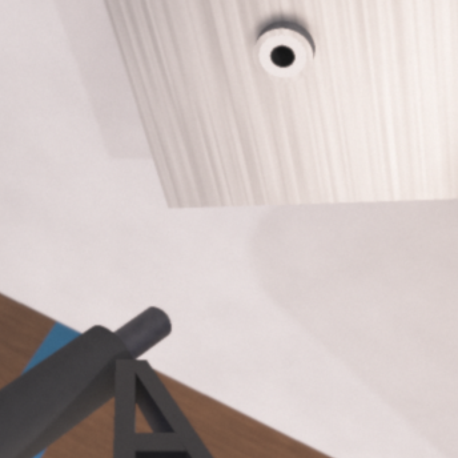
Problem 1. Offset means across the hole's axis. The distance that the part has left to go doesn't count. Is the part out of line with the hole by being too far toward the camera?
Yes
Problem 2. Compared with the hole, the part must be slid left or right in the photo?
Right
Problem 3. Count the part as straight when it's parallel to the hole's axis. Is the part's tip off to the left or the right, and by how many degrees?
The right, 28°
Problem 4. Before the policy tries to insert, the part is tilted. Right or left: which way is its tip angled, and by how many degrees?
Right, 28 degrees
